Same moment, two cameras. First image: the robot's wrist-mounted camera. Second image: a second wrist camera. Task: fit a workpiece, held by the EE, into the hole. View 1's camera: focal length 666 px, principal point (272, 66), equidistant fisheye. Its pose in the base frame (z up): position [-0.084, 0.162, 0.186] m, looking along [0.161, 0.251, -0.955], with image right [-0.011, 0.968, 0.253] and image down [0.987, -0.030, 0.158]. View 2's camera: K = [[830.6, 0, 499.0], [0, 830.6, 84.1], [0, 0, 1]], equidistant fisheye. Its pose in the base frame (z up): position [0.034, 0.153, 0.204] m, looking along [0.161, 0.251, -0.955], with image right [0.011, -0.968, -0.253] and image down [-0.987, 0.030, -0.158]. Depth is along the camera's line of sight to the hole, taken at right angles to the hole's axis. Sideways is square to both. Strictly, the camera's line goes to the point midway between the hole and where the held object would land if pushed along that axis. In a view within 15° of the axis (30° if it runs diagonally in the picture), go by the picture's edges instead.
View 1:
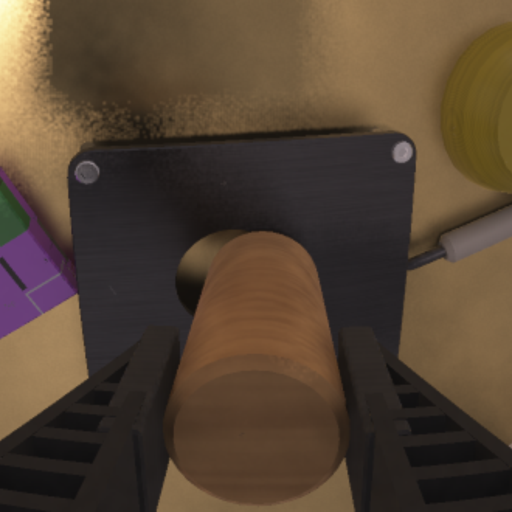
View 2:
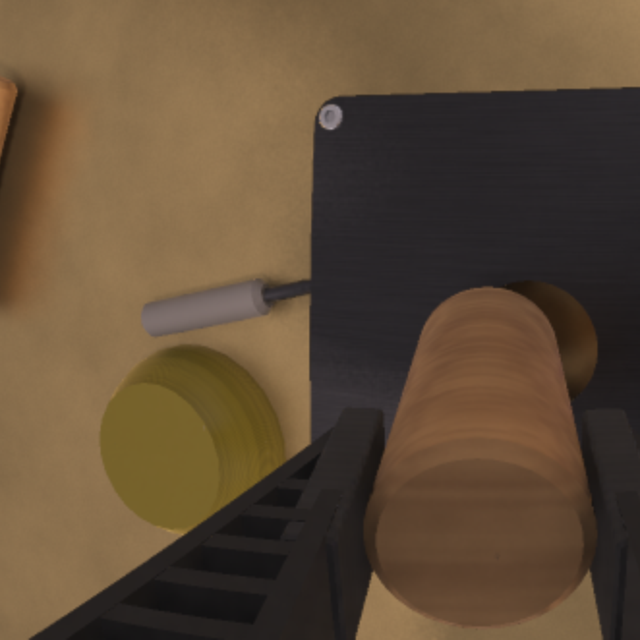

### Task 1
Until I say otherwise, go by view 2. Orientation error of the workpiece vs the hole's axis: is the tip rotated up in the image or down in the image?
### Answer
up

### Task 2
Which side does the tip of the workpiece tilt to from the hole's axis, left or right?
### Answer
left
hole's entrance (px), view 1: (230, 279)
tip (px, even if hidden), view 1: (262, 282)
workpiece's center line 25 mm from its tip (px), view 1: (261, 314)
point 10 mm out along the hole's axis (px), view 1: (237, 296)
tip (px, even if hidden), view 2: (488, 350)
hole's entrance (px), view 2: (529, 348)
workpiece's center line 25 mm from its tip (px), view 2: (486, 390)
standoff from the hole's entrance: 4 mm
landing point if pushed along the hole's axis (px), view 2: (492, 348)
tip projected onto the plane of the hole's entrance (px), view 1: (259, 275)
